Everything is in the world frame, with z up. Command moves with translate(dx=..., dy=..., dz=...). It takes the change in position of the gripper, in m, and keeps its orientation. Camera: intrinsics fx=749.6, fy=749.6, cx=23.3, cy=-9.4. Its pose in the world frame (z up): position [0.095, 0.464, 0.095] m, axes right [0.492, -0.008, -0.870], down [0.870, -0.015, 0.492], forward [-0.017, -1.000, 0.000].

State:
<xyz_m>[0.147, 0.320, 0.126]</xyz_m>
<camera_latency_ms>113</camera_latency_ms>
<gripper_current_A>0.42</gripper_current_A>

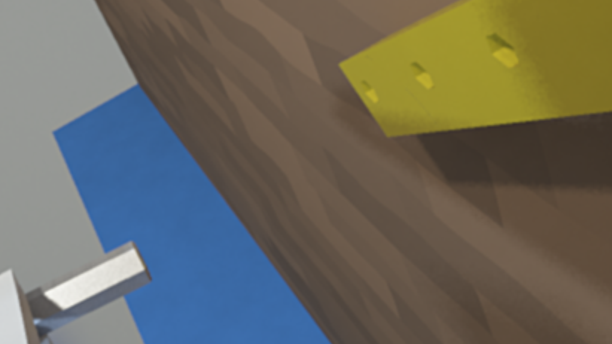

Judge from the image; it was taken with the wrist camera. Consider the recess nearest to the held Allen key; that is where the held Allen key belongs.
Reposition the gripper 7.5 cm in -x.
translate(dx=-0.075, dy=0.000, dz=0.000)
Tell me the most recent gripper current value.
0.42 A
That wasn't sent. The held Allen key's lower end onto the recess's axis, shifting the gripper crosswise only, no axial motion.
translate(dx=0.001, dy=-0.007, dz=0.000)
